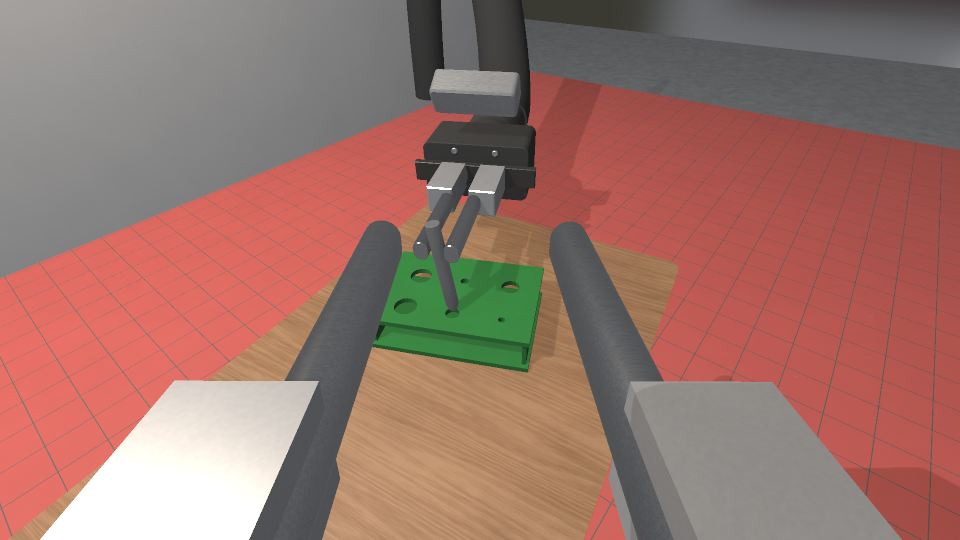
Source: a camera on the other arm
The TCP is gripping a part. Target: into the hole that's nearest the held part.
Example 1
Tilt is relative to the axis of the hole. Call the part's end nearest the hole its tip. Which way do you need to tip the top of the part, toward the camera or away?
toward
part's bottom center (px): (453, 308)
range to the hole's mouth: 32.6 cm
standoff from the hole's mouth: 1.5 mm
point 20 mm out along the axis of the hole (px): (450, 292)
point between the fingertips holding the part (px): (435, 253)
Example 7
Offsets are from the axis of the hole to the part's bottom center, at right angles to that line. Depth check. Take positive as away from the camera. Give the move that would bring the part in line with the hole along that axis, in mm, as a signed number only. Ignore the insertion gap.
-2.5
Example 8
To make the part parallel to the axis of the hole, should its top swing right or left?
right
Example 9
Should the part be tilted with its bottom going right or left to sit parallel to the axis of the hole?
left
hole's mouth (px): (452, 312)
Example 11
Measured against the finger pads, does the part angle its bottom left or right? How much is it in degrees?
right, 7.6°
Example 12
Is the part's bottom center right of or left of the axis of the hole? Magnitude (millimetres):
right, 1.1 mm
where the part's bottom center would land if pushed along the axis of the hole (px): (453, 310)
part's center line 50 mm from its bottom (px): (439, 252)
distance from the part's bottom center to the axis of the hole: 2.8 mm
